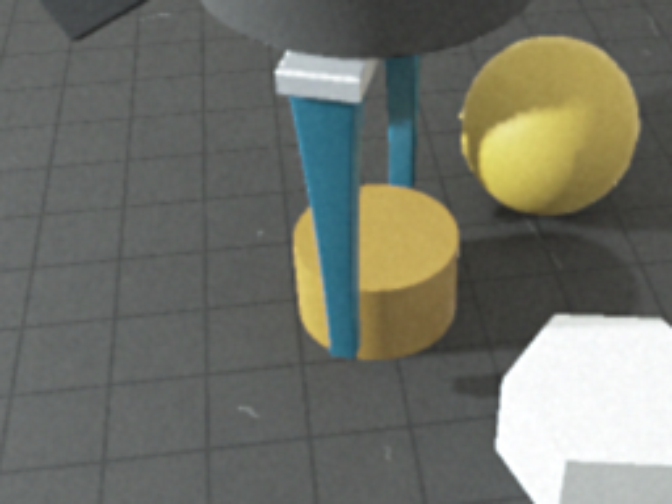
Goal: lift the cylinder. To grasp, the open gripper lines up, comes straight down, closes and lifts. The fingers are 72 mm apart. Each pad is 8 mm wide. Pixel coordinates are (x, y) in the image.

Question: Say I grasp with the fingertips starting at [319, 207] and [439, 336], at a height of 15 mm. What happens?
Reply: It's held firmly, and lifts cleanly.
